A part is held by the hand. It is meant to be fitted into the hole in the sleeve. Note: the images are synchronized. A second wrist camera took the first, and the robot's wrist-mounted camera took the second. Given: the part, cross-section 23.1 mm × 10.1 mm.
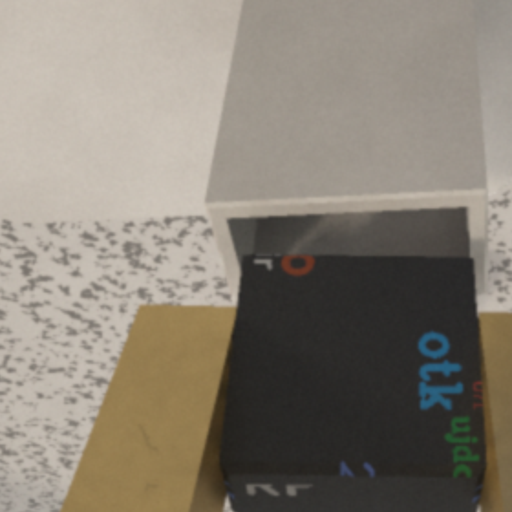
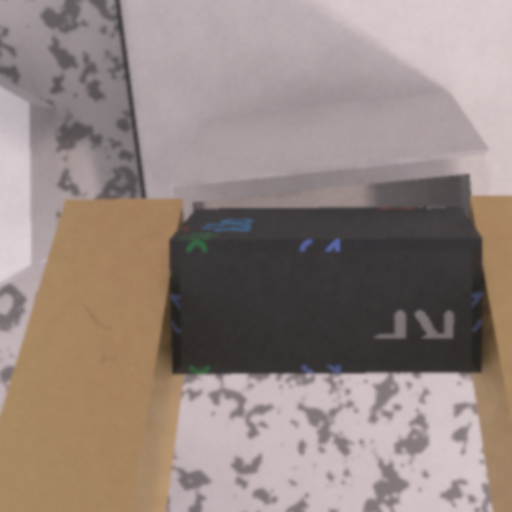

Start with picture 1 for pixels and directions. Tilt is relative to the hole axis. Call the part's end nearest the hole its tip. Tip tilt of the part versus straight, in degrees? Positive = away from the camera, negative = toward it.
-4°
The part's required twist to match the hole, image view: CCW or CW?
CCW
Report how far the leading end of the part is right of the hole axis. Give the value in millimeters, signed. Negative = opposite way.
+0.8
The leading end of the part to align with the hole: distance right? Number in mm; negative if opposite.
-0.8
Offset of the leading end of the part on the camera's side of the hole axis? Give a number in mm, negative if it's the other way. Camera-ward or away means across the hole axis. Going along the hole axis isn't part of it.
+0.1
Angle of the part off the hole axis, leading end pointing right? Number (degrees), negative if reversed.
-1
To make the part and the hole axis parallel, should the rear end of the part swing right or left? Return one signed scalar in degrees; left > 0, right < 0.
+1
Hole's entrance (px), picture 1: (352, 252)
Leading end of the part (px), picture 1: (358, 281)
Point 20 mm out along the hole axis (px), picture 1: (344, 408)
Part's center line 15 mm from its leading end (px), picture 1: (355, 406)
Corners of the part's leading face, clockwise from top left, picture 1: (252, 254), (464, 256), (458, 306), (258, 303)
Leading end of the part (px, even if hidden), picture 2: (328, 263)
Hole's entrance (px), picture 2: (337, 253)
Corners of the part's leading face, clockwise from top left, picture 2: (206, 216), (450, 214), (450, 310), (208, 311)
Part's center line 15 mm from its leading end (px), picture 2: (327, 289)
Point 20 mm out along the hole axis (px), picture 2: (339, 305)
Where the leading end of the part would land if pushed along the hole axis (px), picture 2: (328, 254)
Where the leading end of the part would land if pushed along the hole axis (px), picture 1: (359, 252)
